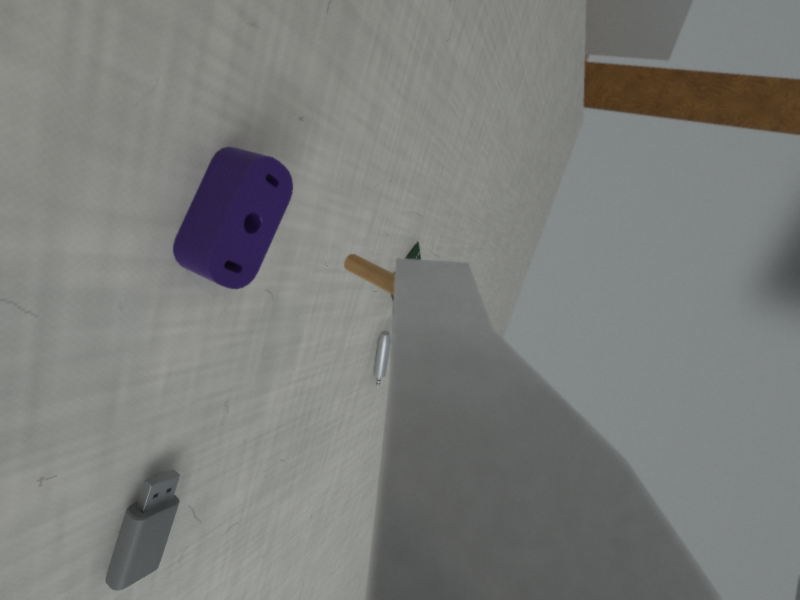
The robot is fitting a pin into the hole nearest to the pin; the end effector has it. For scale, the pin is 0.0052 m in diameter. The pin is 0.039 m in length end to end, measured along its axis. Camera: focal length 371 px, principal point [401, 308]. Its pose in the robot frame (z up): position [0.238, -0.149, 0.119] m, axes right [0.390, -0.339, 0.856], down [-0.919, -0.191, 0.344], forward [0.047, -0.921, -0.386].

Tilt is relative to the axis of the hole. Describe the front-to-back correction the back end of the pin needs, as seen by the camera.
Leaning away from the camera
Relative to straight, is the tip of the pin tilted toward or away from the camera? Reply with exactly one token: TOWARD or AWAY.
AWAY
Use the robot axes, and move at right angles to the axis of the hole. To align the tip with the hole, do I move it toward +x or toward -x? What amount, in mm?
1 mm +x
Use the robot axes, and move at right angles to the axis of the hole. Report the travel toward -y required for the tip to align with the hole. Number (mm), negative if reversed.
0
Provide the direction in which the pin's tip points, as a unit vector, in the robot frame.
[0.11, -0.14, -0.98]
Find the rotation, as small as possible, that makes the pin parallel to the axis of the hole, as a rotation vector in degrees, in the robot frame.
[8, 6, 0]
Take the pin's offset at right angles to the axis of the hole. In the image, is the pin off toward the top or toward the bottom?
Bottom
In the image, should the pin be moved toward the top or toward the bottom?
Top
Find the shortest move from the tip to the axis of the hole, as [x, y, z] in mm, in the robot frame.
[0.8, 0.0, 0.0]
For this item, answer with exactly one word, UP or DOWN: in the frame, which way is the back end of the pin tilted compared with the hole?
DOWN
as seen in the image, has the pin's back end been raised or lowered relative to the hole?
it's been lowered.
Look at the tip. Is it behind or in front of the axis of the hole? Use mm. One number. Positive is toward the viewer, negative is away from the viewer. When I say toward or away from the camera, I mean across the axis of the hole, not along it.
0
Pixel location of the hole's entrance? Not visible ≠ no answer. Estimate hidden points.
[253, 223]
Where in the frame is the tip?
[349, 261]
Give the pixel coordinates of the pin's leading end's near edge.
[345, 259]
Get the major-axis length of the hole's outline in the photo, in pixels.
21
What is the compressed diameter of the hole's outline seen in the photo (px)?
17
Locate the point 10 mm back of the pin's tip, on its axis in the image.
[373, 273]
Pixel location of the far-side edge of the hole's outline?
[260, 226]
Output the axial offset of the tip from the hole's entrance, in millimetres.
41
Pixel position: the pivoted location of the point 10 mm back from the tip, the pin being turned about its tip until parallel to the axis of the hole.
[377, 271]
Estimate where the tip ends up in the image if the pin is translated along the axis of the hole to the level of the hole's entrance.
[252, 225]
